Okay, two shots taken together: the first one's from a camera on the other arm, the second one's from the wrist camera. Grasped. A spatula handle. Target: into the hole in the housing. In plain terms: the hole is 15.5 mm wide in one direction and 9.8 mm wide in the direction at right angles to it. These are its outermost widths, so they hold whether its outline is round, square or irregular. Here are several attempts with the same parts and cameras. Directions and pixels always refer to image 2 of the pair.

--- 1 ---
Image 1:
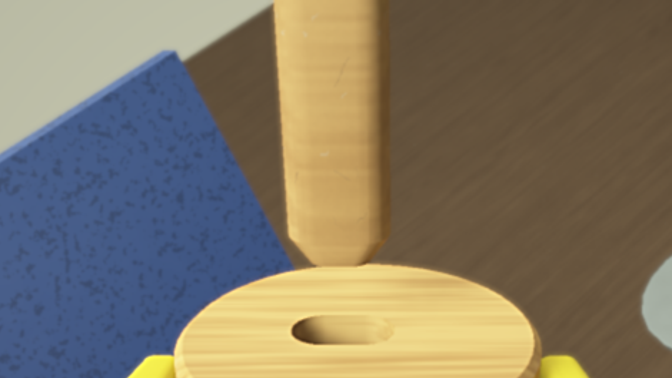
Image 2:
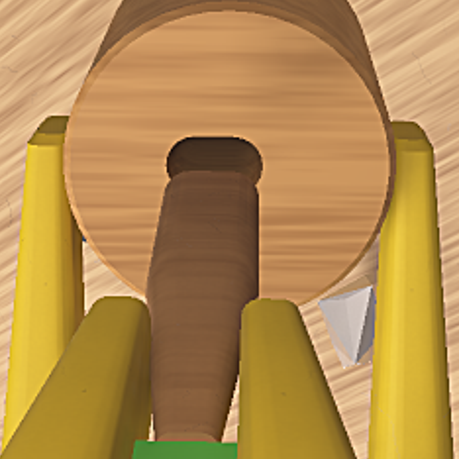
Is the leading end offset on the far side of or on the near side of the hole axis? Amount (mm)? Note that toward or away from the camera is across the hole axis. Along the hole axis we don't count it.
0.0 mm
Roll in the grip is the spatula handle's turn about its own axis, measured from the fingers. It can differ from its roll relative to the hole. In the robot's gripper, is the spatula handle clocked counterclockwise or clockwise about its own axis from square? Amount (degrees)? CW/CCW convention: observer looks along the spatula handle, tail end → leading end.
0°
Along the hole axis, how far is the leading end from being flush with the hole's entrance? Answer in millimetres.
11.1 mm

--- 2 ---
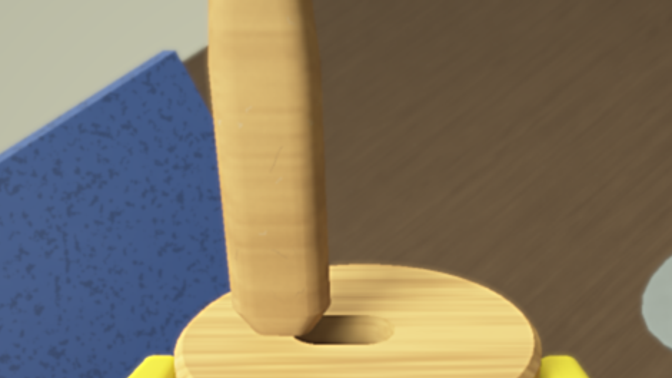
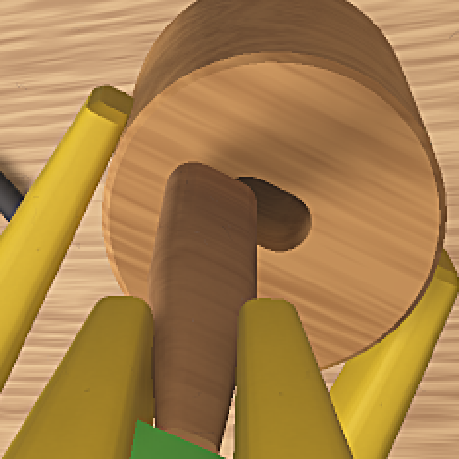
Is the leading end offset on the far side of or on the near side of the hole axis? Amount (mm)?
Near side, 3.8 mm
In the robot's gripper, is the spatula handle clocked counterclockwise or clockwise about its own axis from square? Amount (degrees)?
Clockwise, 26°
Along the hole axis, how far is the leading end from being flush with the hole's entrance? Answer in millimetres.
0.2 mm

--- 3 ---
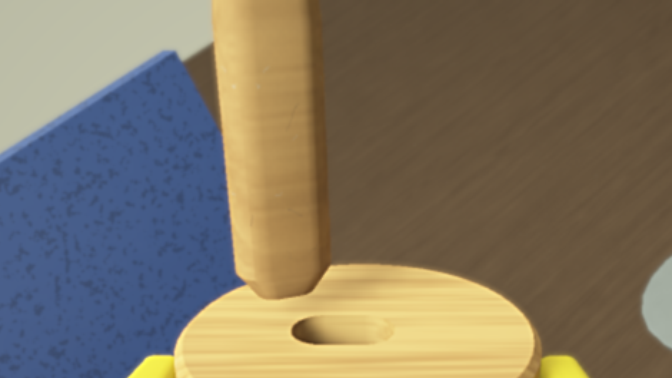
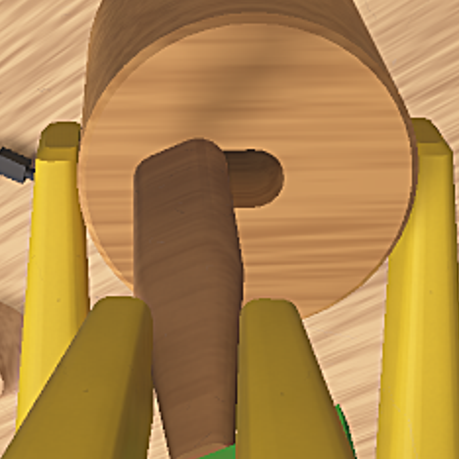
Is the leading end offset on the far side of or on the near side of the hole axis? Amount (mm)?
Near side, 5.6 mm
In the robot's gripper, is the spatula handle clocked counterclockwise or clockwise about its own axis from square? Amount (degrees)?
Counterclockwise, 23°
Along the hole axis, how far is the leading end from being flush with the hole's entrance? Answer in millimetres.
4.1 mm

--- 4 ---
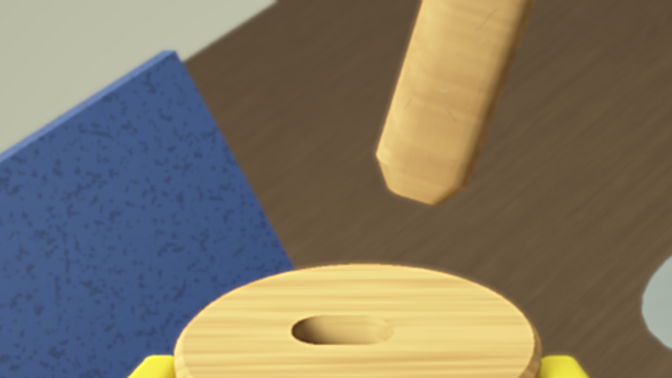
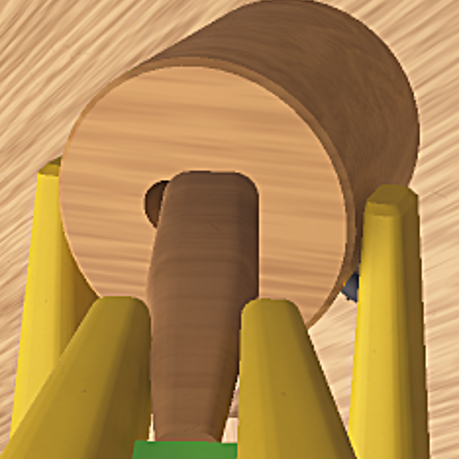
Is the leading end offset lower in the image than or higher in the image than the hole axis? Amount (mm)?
Higher, 10.1 mm
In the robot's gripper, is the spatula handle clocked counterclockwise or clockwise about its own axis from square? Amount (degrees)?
0°
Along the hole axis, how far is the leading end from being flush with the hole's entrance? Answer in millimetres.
17.2 mm
